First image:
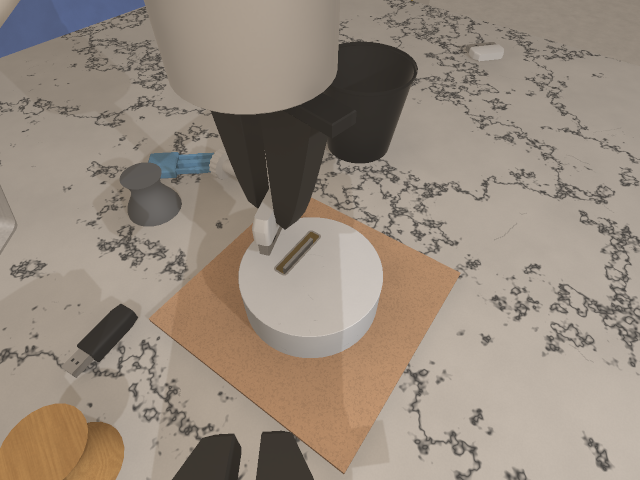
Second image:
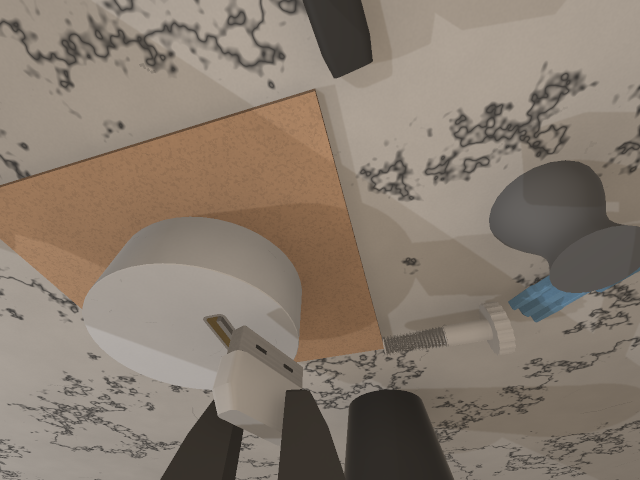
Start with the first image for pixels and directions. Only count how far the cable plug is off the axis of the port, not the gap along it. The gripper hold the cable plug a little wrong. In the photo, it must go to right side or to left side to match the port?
Right side
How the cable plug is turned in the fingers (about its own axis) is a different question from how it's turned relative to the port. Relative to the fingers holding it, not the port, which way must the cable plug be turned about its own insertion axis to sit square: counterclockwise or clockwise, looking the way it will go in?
Clockwise
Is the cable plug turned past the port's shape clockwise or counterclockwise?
counterclockwise
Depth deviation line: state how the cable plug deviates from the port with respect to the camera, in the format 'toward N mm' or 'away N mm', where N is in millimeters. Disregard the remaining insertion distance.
away 10.9 mm
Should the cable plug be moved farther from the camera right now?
No
